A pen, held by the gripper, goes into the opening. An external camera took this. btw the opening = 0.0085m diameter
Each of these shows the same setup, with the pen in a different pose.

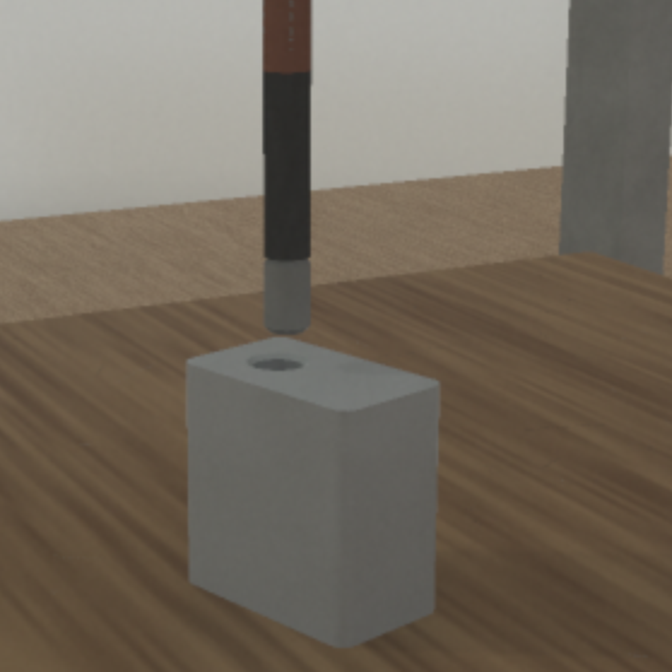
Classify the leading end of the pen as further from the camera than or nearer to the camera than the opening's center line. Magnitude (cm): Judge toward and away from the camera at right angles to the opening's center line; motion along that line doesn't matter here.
0.26 cm nearer

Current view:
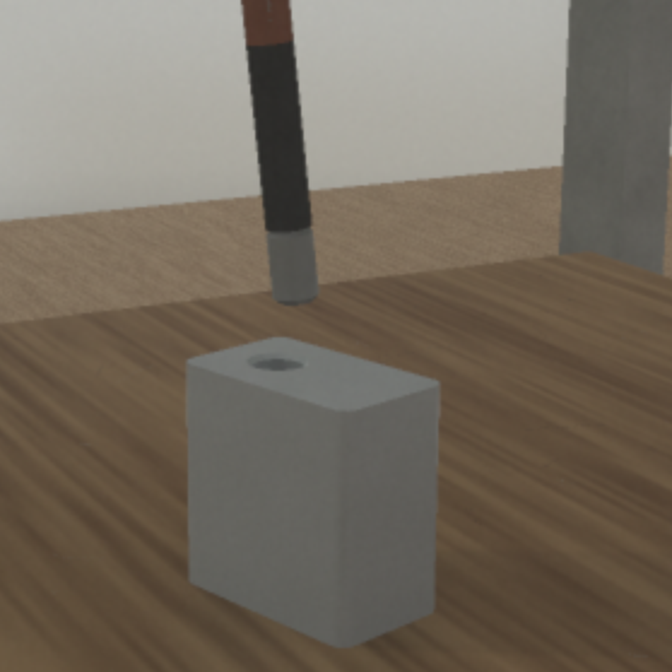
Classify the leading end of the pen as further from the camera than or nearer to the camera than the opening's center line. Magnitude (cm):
0.10 cm nearer

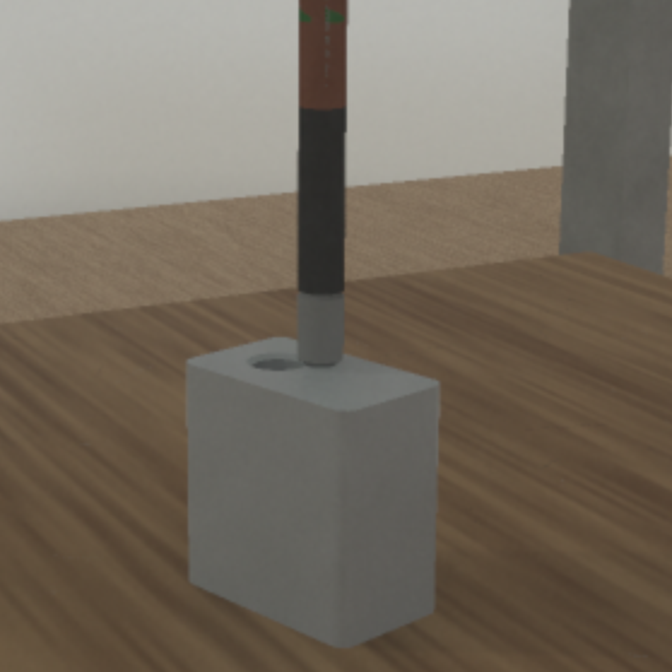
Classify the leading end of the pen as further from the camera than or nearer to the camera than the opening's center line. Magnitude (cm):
0.21 cm nearer
